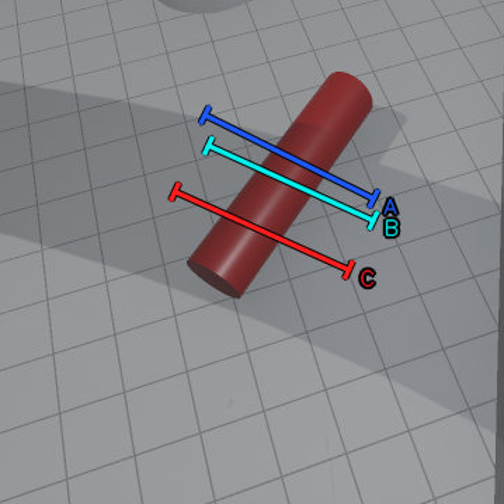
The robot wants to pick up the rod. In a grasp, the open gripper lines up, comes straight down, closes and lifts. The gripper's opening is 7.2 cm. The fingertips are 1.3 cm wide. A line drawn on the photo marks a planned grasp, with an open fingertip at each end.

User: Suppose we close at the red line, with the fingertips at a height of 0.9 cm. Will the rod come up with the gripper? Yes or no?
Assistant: Yes
